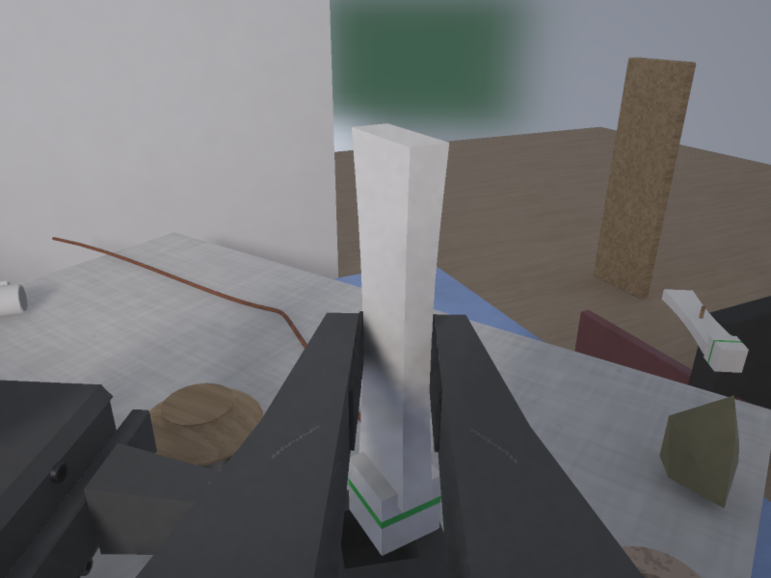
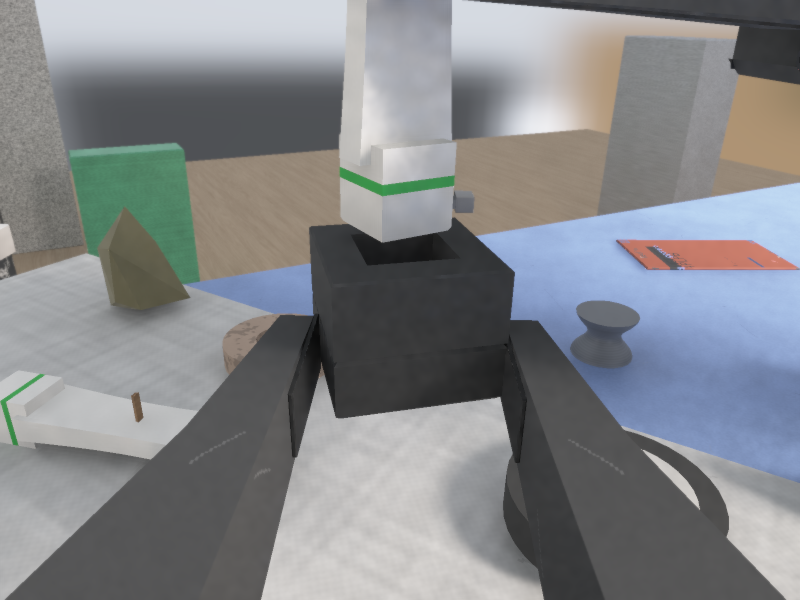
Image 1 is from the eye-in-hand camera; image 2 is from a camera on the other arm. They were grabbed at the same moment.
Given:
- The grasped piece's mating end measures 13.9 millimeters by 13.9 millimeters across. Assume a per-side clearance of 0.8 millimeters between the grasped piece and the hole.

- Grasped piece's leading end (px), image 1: (393,520)
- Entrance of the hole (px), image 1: (376,533)
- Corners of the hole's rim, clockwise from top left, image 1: (335,511), (403,502), (420,557), (344,569)
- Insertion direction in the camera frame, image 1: [0.00, 0.91, 0.41]
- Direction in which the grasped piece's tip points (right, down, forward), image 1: [0.00, 0.90, 0.43]
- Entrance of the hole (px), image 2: (402,245)
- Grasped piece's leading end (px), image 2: (394,225)
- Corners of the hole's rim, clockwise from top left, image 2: (350,234), (433,229), (460,258), (367,265)
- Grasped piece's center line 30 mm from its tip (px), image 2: (399,38)
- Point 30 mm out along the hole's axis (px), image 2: (405,56)
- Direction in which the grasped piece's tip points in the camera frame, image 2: [-0.03, 0.91, 0.42]
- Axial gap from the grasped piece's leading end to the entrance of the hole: 2.4 mm
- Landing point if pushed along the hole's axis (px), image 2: (394,238)
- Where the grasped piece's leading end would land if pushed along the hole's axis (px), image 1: (393,529)
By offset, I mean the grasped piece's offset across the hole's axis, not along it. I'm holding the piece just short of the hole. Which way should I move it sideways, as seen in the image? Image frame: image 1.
Left.
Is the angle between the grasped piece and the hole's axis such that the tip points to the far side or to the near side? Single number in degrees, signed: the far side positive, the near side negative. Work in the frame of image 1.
1
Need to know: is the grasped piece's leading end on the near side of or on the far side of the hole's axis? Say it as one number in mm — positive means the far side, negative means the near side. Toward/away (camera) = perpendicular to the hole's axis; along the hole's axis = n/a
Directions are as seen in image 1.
1.2
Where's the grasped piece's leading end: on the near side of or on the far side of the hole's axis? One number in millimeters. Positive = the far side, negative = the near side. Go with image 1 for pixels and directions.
1.2
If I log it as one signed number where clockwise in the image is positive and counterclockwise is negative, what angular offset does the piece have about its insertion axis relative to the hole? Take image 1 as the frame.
-19°
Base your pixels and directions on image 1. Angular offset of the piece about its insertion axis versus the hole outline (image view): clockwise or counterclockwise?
counterclockwise
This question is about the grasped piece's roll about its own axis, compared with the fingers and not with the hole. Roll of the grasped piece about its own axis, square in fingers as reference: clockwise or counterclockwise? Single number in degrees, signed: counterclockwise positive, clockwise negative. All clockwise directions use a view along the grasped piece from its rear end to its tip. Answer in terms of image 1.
31
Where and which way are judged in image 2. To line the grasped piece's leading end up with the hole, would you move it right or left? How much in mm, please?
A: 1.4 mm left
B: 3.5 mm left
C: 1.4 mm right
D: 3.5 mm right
C
